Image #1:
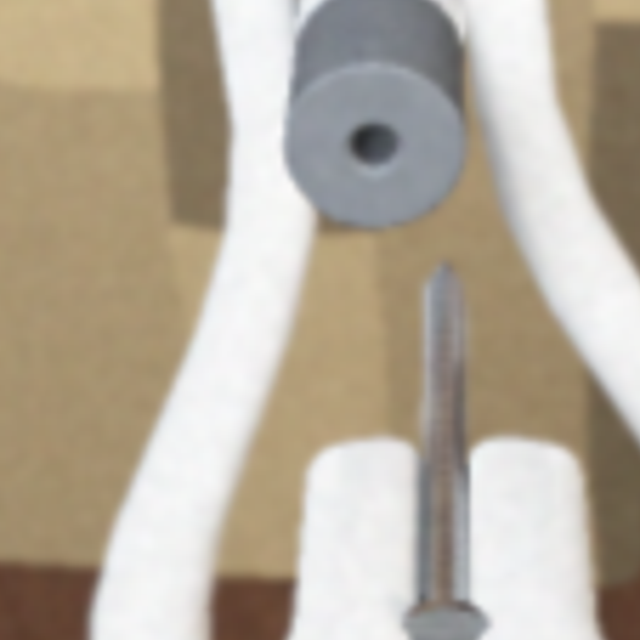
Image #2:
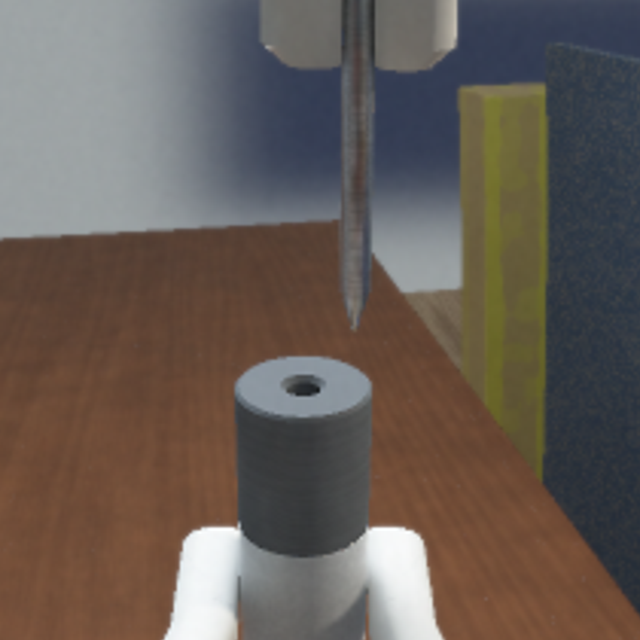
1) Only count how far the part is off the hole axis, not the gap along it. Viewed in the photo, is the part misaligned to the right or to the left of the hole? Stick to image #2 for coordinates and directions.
Right
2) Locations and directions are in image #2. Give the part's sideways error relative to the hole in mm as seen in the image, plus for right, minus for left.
+5.0 mm
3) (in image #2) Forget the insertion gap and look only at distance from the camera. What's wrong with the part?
Too close to the camera.
